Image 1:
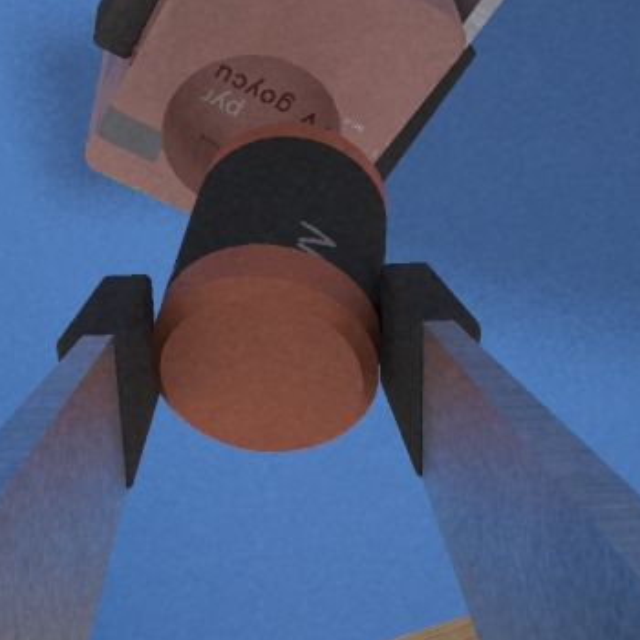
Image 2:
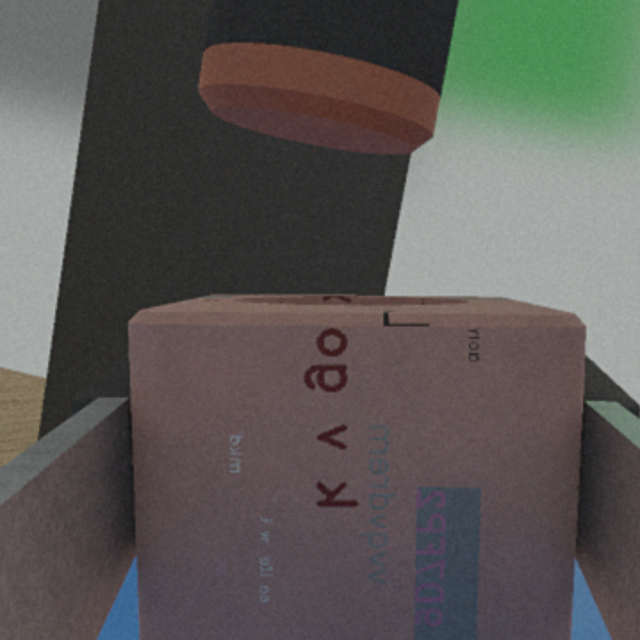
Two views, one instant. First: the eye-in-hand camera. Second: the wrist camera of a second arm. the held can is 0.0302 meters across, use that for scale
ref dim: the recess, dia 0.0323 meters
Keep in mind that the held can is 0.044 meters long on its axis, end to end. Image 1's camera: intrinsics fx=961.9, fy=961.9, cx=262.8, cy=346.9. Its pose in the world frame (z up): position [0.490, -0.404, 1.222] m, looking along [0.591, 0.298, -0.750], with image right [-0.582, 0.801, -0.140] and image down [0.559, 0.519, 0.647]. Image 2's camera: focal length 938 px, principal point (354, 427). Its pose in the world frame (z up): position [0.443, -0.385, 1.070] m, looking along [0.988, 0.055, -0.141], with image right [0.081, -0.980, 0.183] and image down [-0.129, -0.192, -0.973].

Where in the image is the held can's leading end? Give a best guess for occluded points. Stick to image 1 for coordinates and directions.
(294, 201)

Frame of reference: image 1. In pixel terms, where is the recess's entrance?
(251, 137)

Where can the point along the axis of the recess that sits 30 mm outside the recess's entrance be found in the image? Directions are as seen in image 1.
(254, 242)

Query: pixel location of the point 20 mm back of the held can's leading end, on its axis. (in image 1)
(280, 273)

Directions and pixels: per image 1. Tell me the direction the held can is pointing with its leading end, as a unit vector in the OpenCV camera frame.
[0.12, -0.64, 0.76]

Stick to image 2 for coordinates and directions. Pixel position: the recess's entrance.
(351, 300)

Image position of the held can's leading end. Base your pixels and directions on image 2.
(314, 132)

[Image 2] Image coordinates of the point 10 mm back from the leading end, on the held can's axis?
(327, 51)

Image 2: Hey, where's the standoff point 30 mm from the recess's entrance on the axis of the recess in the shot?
(353, 69)

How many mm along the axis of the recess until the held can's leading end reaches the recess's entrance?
21 mm

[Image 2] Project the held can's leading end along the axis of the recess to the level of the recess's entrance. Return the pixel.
(314, 301)

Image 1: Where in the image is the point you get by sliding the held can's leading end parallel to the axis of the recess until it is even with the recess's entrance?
(288, 130)

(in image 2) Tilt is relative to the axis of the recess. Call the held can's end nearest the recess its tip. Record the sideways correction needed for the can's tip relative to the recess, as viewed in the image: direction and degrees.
Right, 10°

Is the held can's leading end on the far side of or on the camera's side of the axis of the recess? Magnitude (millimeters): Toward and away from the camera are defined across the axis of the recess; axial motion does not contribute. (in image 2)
5 mm to the camera's side

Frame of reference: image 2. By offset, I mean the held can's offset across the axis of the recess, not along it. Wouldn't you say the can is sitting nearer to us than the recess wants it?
Yes

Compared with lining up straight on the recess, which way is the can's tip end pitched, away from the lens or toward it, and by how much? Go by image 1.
Away from the lens, 5°

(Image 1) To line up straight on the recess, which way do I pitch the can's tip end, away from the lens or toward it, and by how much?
Toward the lens, 5°
